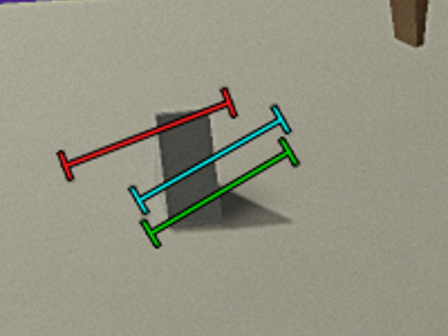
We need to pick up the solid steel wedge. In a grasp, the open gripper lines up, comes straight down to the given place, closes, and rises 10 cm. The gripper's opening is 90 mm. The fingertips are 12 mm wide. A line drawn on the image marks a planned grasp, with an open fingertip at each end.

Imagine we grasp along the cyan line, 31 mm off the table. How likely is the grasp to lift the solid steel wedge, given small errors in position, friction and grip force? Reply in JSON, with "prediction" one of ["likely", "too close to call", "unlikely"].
{"prediction": "unlikely"}
